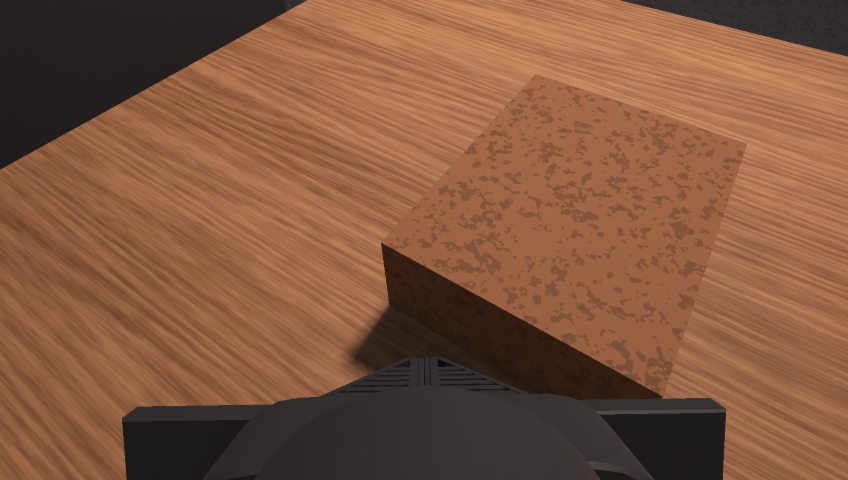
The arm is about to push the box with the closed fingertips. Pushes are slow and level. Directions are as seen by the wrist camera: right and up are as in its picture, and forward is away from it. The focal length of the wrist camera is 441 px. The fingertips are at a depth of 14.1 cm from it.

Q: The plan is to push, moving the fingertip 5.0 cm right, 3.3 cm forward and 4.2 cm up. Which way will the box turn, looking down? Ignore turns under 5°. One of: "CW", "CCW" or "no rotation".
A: no rotation

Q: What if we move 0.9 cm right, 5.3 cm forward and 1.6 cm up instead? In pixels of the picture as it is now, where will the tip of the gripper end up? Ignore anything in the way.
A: (444, 296)

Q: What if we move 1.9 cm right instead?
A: (482, 366)

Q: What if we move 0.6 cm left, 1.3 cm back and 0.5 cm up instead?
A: (402, 362)
